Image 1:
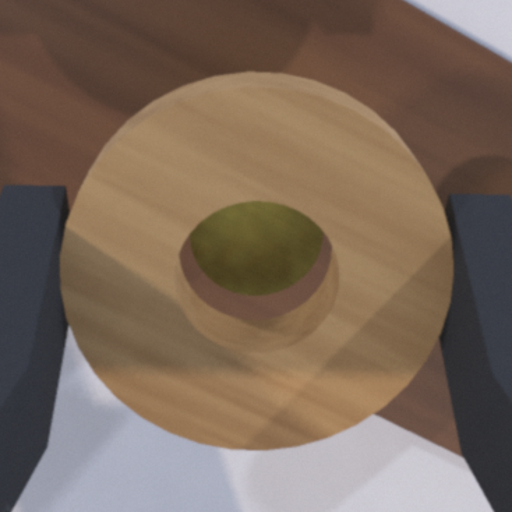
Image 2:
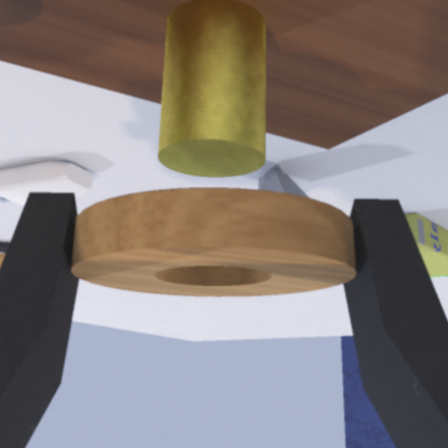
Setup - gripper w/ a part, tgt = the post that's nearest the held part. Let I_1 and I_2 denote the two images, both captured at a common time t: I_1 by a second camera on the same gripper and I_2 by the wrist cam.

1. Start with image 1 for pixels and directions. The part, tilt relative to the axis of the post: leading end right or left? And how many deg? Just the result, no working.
right, 1°
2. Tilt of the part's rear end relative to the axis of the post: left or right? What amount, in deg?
left, 1°
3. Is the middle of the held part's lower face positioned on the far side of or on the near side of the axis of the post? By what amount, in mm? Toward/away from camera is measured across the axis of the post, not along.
near side, 3 mm
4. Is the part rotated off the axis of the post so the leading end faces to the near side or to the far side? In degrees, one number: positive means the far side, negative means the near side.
1
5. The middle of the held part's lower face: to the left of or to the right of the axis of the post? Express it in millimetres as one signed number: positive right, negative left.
0
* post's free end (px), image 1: (256, 234)
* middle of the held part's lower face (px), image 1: (255, 250)
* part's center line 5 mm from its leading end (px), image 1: (256, 265)
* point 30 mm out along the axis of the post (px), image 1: (269, 339)
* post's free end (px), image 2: (211, 159)
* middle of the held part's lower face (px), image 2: (213, 227)
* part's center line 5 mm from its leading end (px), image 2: (213, 255)
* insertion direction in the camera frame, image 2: [0.04, -0.92, 0.39]
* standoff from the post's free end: 12 mm
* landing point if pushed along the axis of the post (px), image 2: (215, 165)
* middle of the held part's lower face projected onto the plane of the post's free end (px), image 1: (251, 216)
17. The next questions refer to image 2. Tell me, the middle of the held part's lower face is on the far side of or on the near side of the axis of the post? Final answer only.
far side
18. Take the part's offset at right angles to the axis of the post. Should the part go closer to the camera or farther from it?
Closer
